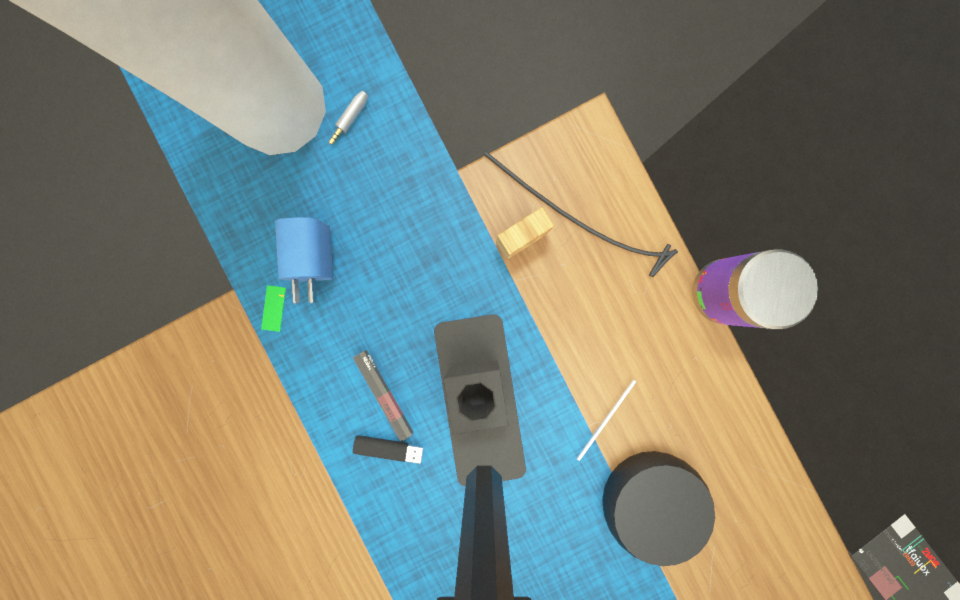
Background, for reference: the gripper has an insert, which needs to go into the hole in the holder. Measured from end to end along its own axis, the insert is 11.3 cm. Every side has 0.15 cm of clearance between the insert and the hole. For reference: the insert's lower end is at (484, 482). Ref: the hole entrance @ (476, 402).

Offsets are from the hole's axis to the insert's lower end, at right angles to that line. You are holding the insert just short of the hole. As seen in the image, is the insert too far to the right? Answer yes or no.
Yes

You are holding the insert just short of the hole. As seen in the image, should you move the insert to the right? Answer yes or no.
No

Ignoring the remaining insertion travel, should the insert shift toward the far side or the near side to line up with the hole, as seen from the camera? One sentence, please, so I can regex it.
It should shift toward the near side.

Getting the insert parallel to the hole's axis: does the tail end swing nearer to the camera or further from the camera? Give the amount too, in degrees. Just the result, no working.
0°
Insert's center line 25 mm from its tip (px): (484, 504)
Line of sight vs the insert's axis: 26°
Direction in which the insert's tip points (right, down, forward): [0.00, 0.00, 1.00]
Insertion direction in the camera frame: [0.00, 0.00, 1.00]
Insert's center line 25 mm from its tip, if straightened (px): (484, 504)
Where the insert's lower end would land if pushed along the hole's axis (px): (484, 463)
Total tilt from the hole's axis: 0°
